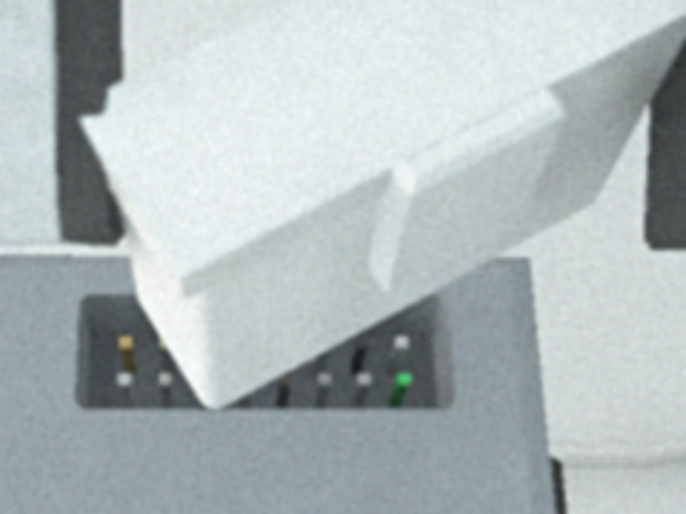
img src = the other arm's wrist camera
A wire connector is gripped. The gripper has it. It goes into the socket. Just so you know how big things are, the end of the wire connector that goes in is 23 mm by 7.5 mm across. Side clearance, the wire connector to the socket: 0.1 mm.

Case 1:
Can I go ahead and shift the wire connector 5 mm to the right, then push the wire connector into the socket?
No. That move goes the wrong way. Turn the wire connector 30° clockwise, as seen from its back end. Shift the wire connector 5 mm to the left. Then guide it straight in.
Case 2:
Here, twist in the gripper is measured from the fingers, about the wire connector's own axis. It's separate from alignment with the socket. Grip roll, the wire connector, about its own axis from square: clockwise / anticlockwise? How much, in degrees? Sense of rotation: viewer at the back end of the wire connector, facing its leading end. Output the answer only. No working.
30° anticlockwise
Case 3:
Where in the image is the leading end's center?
(372, 246)
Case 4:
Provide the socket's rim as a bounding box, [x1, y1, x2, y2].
[73, 293, 457, 409]
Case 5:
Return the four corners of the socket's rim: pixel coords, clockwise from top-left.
(78, 293), (448, 294), (457, 409), (73, 409)
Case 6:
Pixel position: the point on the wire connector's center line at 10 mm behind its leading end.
(395, 132)
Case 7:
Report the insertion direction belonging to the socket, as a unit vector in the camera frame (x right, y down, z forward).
[-0.03, 0.33, 0.94]
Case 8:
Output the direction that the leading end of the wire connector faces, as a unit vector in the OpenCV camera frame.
[-0.01, 0.33, 0.94]
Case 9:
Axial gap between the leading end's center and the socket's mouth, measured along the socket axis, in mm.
14 mm
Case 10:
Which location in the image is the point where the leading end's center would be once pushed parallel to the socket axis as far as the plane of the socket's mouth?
(343, 358)
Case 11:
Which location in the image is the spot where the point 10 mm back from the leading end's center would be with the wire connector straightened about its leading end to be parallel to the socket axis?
(400, 131)
